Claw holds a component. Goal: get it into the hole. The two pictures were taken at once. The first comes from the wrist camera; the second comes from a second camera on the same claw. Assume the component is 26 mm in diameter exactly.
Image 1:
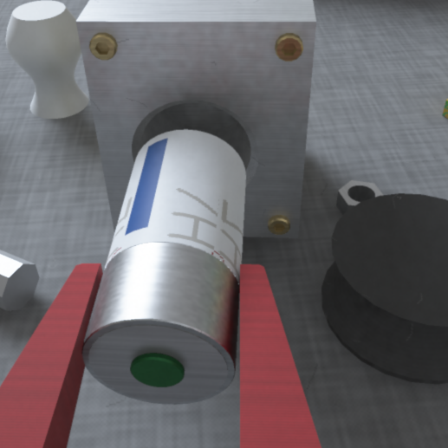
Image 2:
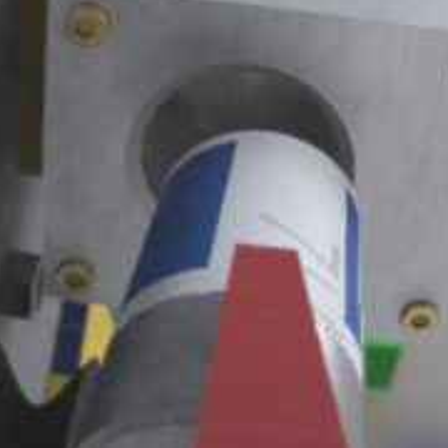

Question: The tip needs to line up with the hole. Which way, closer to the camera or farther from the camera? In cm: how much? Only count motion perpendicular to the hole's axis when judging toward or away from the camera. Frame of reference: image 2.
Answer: closer, 0.03 cm
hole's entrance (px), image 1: (194, 155)
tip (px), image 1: (190, 173)
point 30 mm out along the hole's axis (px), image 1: (181, 238)
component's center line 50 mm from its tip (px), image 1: (158, 366)
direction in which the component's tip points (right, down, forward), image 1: [0.08, -0.65, 0.76]
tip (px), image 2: (258, 219)
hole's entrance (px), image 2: (239, 169)
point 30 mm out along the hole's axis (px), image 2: (223, 300)
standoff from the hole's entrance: 1.19 cm
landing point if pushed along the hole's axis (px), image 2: (262, 173)
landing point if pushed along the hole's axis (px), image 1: (195, 144)
